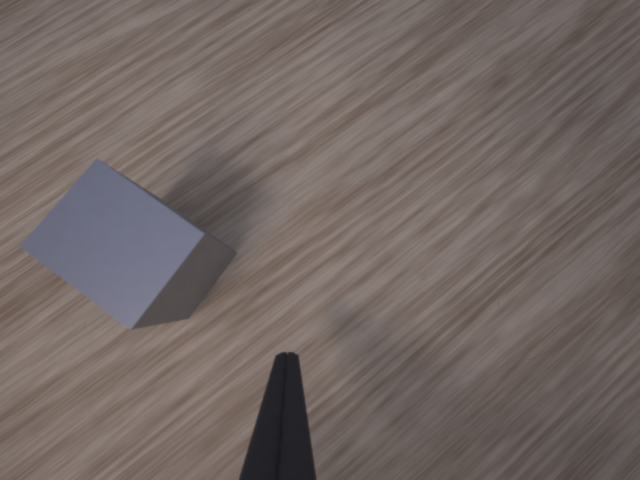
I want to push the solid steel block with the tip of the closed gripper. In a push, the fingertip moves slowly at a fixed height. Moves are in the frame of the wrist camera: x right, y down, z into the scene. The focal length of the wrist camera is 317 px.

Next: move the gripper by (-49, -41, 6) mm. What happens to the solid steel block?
It slides, and turns counterclockwise by about 5° (seen from above).
